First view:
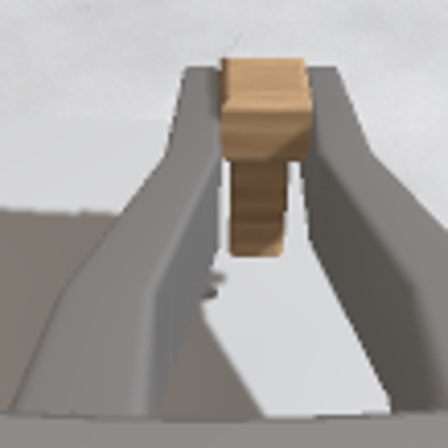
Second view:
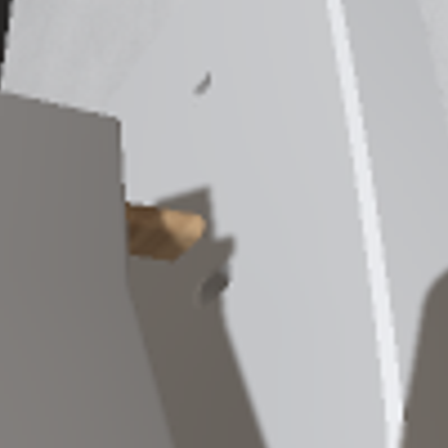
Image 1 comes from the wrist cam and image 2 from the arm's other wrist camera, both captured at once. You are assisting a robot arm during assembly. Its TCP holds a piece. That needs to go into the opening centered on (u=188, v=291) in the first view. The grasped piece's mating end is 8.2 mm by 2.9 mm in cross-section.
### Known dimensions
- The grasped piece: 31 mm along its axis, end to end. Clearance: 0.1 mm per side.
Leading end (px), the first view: [255, 251]
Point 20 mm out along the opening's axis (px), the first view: [186, 189]
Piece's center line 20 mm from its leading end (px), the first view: [261, 145]
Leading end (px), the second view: [187, 239]
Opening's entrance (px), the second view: [212, 284]
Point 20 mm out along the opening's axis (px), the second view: [55, 256]
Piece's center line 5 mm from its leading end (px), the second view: [146, 232]
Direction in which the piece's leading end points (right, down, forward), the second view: [0.94, 0.20, 0.29]
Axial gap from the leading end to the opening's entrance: 8 mm
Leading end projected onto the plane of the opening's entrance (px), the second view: [254, 251]
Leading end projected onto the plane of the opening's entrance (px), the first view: [254, 292]

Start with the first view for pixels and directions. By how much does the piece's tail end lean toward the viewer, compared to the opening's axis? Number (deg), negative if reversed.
2

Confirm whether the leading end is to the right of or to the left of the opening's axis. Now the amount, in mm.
10 mm right

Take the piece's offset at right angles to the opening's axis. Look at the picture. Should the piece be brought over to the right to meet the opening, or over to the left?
left

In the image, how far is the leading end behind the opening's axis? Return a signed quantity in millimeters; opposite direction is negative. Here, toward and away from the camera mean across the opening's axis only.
0
